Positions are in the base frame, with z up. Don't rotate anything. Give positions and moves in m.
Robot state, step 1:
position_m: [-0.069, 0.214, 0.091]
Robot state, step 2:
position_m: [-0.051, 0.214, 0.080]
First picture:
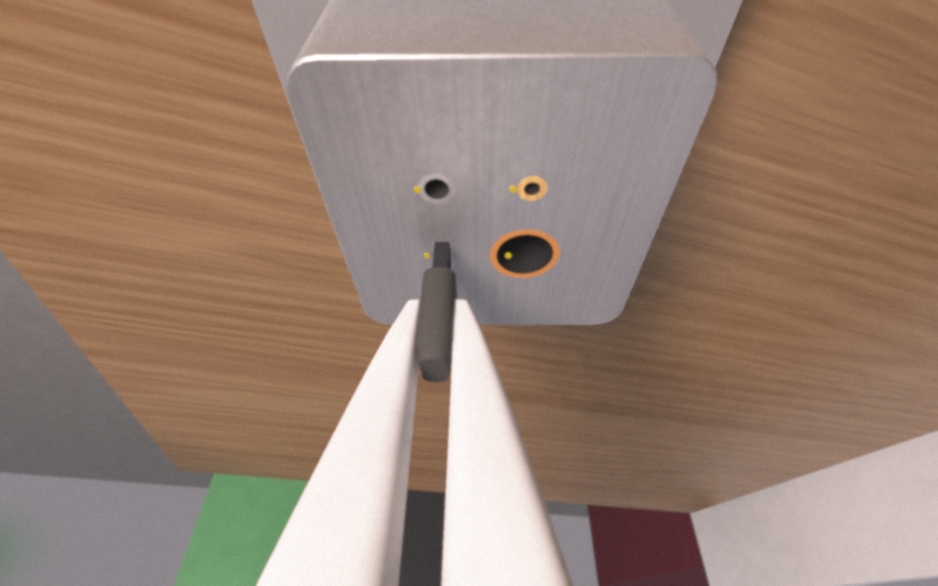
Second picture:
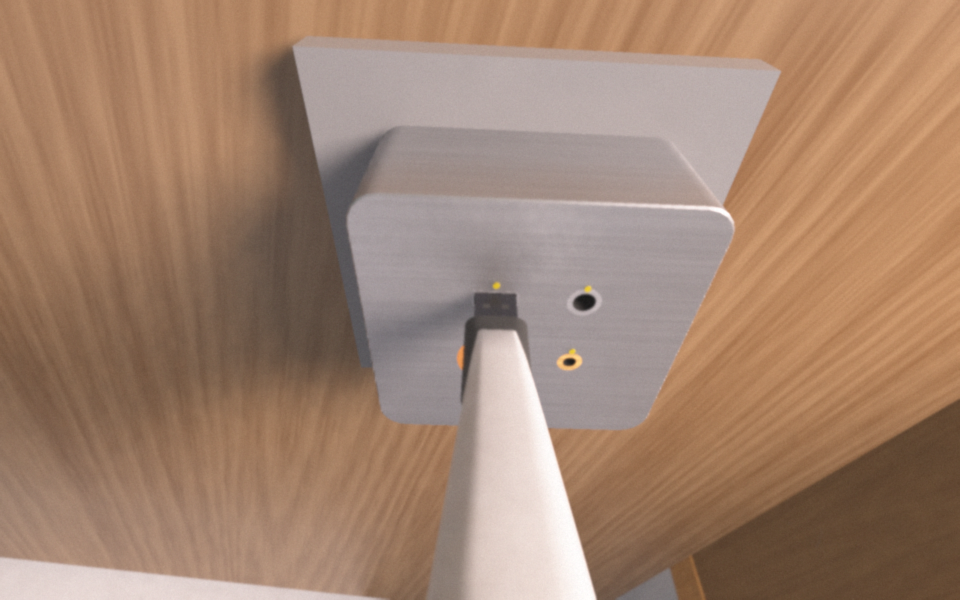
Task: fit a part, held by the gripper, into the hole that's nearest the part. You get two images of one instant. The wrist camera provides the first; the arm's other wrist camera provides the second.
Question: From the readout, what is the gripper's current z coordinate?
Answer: 0.080 m
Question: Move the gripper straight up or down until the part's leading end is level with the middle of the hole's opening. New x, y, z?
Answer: [-0.051, 0.214, 0.080]
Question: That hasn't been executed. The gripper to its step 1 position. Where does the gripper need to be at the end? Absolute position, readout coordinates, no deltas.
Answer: [-0.069, 0.214, 0.091]
